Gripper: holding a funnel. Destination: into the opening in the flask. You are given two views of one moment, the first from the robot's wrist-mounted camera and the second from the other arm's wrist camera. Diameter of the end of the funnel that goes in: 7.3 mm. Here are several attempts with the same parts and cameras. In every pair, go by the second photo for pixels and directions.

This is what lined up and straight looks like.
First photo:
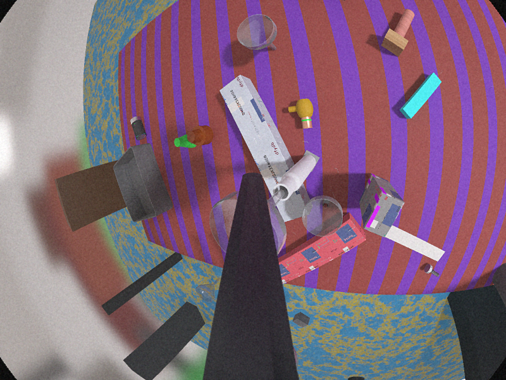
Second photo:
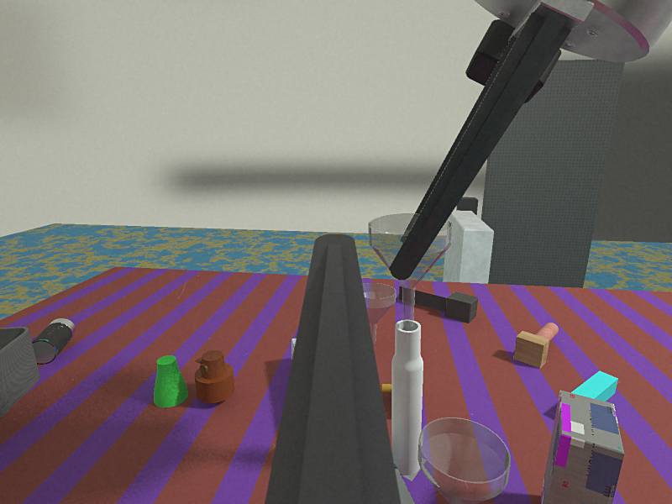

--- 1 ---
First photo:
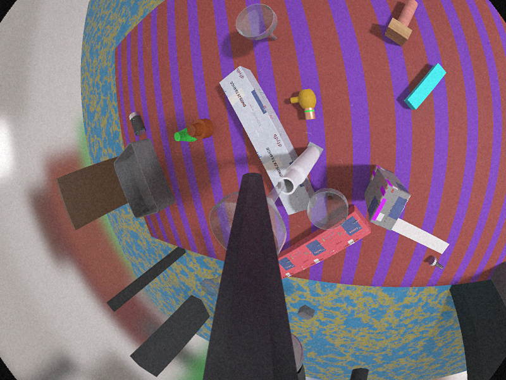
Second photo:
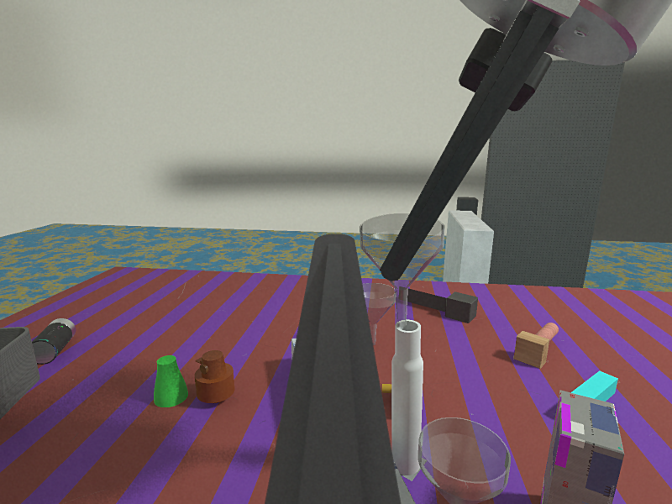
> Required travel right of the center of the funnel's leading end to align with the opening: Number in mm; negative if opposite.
3.9

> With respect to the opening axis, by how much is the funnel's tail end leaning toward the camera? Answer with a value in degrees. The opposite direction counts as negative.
4
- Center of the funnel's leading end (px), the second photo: (401, 324)
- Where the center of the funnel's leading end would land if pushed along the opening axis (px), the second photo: (401, 325)

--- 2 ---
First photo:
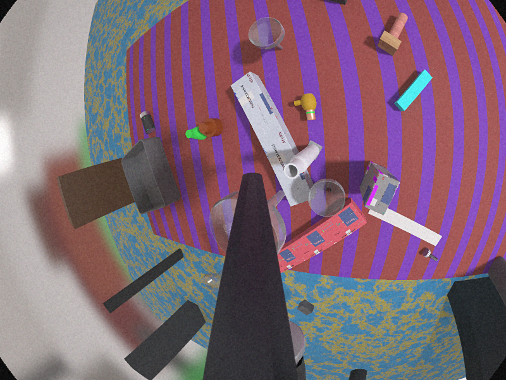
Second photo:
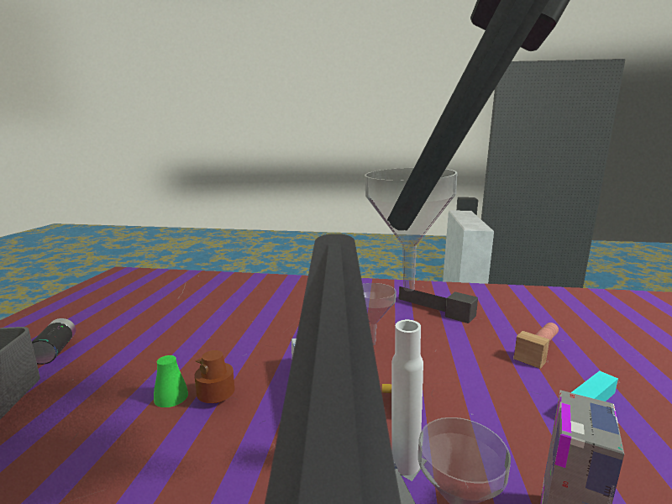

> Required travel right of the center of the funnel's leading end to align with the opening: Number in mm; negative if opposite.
-0.1

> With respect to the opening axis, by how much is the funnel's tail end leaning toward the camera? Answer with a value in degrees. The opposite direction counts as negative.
-1
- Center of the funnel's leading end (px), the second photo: (408, 288)
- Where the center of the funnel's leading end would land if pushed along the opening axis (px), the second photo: (408, 335)

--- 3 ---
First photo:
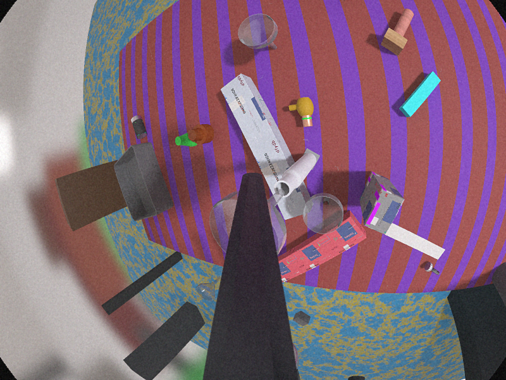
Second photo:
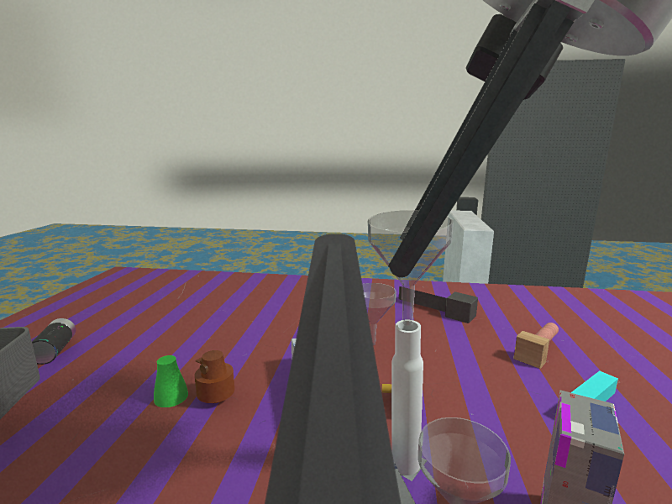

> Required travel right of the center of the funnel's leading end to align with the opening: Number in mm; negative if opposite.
0.2

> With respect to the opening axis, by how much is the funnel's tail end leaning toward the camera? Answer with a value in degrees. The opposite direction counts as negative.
0
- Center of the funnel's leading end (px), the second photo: (407, 323)
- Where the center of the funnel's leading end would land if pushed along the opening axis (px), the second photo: (407, 327)

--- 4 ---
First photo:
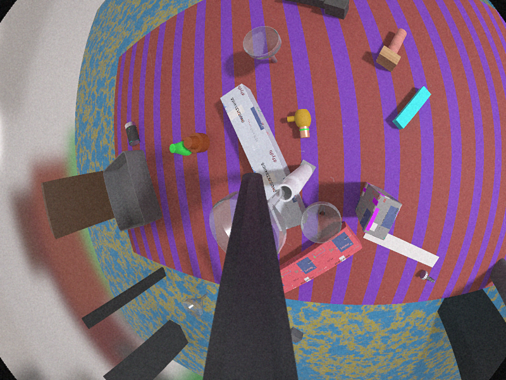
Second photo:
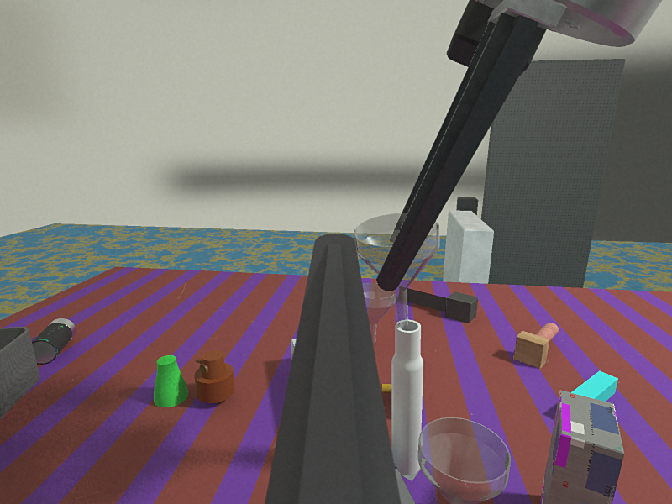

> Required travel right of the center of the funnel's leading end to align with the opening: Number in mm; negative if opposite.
2.8

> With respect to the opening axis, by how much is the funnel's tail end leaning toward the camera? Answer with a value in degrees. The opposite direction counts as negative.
7
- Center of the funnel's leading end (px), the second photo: (403, 324)
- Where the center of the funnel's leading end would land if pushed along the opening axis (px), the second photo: (403, 325)
